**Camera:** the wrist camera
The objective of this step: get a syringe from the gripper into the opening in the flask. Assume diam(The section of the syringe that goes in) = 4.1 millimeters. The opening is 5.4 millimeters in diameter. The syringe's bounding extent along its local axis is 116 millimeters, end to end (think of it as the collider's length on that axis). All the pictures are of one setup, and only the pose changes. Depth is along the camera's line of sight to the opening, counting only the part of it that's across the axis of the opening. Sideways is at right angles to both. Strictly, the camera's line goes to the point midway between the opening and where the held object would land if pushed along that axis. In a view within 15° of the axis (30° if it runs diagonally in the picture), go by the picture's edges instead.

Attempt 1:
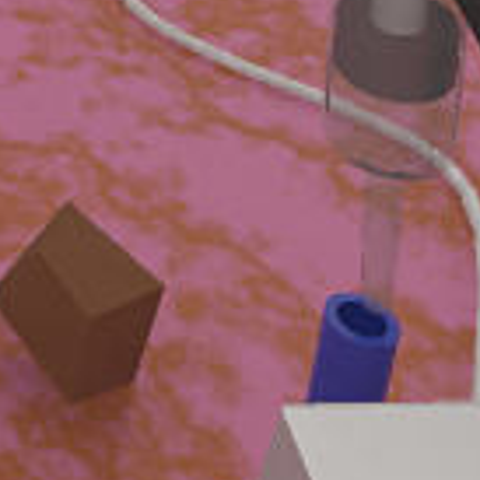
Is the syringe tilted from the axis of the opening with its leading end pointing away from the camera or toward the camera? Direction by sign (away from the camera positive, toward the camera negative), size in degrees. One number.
6

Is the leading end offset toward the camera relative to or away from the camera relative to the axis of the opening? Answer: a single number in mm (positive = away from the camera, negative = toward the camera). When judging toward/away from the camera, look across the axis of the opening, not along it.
1.4

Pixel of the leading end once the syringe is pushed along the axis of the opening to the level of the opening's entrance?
[373, 314]

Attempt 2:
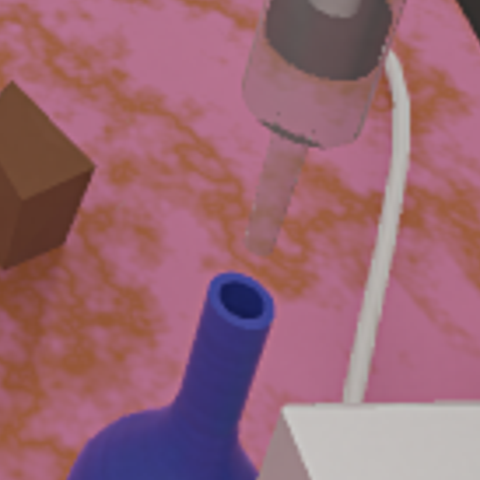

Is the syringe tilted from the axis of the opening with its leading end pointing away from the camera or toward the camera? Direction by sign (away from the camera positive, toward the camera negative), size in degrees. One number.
0

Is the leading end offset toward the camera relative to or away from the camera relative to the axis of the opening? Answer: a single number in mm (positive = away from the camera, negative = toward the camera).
0.0

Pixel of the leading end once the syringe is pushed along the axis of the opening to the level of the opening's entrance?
[241, 300]

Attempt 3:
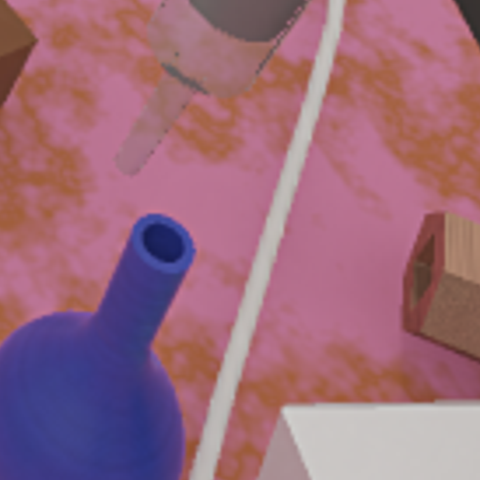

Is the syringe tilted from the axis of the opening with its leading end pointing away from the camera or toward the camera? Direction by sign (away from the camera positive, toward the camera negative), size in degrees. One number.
-5

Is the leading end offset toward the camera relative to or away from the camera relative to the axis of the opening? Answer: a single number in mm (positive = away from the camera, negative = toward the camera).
2.8

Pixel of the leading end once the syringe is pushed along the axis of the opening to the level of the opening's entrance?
[114, 195]

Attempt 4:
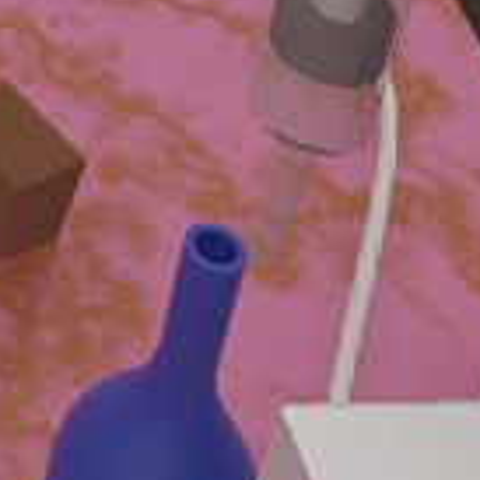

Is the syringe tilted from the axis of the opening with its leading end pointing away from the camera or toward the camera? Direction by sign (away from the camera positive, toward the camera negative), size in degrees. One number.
0

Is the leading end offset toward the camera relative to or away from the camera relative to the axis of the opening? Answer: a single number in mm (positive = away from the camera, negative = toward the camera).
-9.0

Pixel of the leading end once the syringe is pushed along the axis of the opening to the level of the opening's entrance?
[248, 320]

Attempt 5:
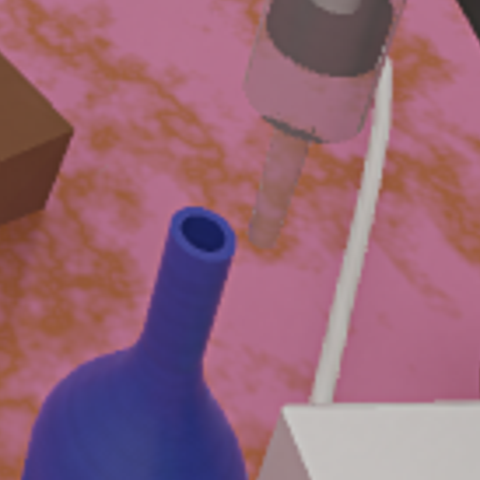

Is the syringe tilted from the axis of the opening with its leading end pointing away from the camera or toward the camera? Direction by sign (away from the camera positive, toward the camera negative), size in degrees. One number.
1

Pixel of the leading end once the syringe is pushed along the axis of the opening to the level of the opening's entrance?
[257, 251]

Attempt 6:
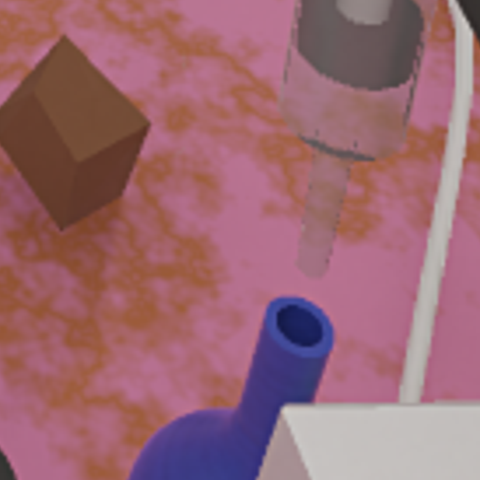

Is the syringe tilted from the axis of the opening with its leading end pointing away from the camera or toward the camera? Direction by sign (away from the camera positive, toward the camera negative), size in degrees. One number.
-6

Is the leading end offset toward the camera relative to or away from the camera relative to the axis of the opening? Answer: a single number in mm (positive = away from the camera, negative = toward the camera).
1.0

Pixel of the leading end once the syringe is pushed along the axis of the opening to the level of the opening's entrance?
[296, 316]

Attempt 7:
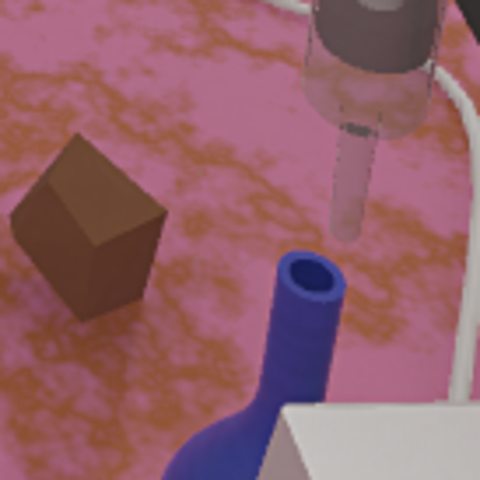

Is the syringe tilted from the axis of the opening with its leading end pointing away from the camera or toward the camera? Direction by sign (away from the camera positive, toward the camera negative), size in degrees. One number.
8

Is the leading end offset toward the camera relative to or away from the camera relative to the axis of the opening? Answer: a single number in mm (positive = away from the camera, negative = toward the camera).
-0.8

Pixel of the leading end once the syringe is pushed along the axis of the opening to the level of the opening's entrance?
[333, 288]

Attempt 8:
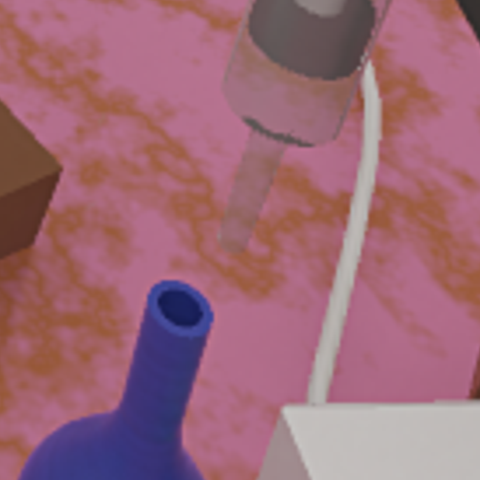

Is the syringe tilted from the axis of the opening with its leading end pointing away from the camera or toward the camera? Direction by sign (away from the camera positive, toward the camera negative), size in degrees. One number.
-1

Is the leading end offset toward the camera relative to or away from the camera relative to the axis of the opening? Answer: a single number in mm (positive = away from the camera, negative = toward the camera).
2.2

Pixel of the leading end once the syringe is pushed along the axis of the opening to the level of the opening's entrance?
[212, 307]
